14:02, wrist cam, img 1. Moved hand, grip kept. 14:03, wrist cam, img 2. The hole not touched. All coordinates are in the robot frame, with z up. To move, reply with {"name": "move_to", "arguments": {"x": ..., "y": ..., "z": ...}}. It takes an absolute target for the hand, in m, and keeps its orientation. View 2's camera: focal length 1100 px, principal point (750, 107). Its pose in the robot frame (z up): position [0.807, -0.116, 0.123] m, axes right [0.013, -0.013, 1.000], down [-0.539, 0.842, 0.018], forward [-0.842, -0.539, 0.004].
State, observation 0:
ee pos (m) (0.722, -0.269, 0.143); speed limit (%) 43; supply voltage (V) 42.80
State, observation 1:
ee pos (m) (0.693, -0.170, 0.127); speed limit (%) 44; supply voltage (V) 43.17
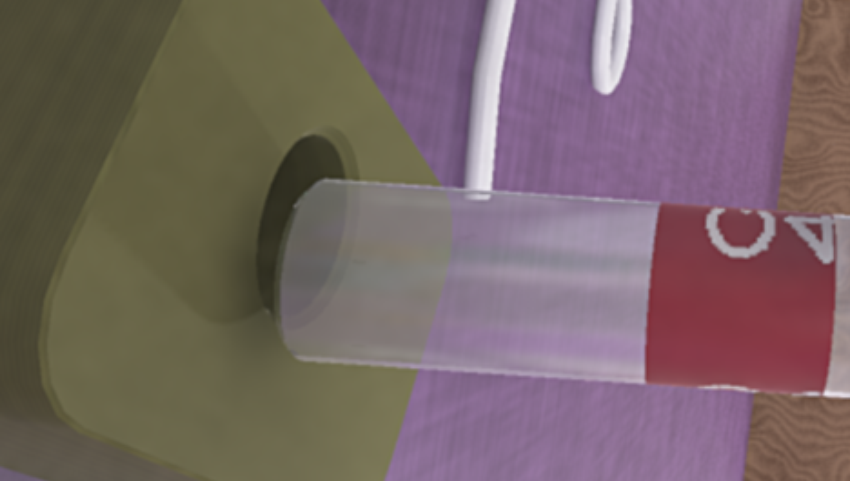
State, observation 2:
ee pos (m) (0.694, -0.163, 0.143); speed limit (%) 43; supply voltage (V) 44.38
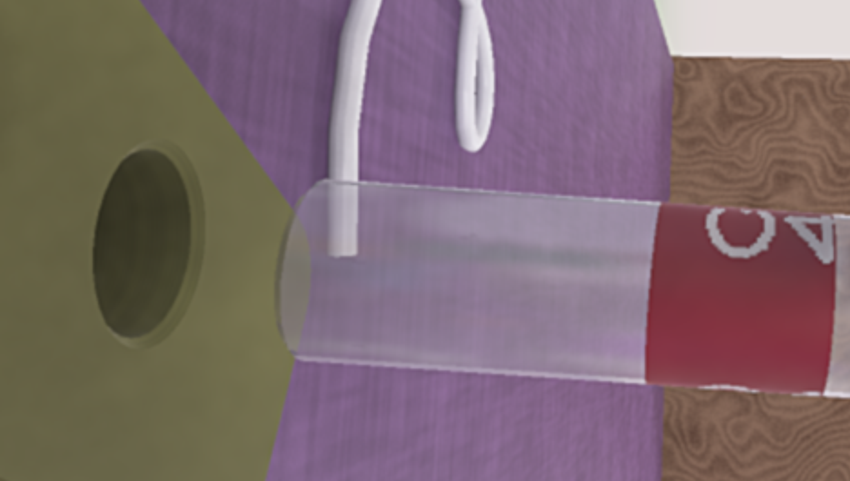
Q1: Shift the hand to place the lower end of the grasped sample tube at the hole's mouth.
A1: {"name": "move_to", "arguments": {"x": 0.691, "y": -0.167, "z": 0.124}}
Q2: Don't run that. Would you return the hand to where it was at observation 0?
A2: {"name": "move_to", "arguments": {"x": 0.722, "y": -0.269, "z": 0.143}}
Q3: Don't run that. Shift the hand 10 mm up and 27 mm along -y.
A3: {"name": "move_to", "arguments": {"x": 0.694, "y": -0.190, "z": 0.153}}
